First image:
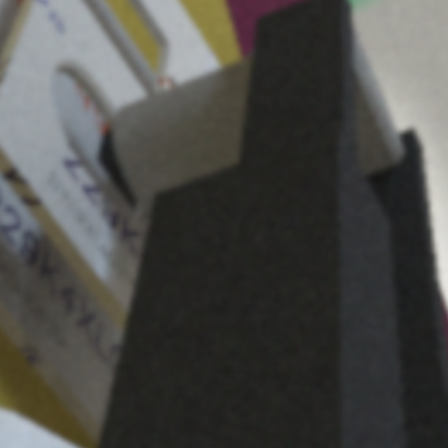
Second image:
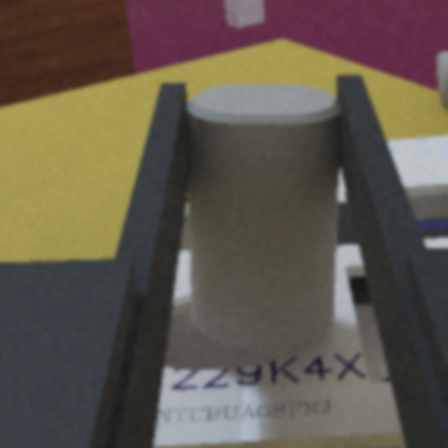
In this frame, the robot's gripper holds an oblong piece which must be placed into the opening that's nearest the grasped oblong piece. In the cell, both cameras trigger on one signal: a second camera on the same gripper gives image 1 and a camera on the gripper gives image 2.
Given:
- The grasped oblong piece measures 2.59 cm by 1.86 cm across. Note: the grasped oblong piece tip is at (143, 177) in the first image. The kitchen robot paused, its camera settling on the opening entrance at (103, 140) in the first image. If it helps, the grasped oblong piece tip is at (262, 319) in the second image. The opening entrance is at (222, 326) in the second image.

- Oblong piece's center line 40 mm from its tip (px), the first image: (365, 93)
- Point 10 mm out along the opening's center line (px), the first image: (154, 116)
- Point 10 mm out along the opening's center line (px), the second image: (216, 280)
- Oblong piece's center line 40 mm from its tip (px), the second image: (263, 110)
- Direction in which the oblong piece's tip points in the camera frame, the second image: [0.01, 0.96, 0.27]
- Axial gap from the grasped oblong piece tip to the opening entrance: 3.4 mm
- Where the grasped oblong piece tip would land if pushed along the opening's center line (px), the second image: (263, 335)
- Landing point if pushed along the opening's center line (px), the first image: (125, 185)
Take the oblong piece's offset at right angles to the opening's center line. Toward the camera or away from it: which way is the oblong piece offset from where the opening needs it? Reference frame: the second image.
Toward
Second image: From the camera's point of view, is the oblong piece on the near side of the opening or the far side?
The near side.
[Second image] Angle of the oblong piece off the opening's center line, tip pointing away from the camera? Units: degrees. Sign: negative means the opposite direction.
-1
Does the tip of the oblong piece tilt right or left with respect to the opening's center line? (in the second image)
Left
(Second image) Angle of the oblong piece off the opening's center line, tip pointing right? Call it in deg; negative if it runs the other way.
-6
